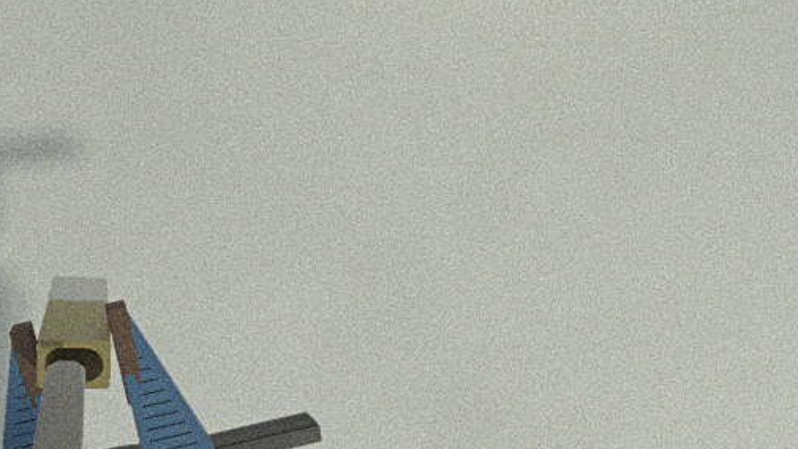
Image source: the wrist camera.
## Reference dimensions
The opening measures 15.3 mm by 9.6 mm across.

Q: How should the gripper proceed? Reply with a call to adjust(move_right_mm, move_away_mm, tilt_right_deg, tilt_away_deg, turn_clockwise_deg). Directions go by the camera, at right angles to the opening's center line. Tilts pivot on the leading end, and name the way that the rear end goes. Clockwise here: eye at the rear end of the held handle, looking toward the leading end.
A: adjust(1.9, 2.0, 0, 0, 0)
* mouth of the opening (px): (73, 365)
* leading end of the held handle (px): (66, 365)
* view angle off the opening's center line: 22°
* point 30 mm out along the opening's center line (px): (69, 417)
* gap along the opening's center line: 5 mm
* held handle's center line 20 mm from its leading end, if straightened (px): (62, 399)
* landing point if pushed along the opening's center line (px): (67, 357)
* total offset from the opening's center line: 3 mm
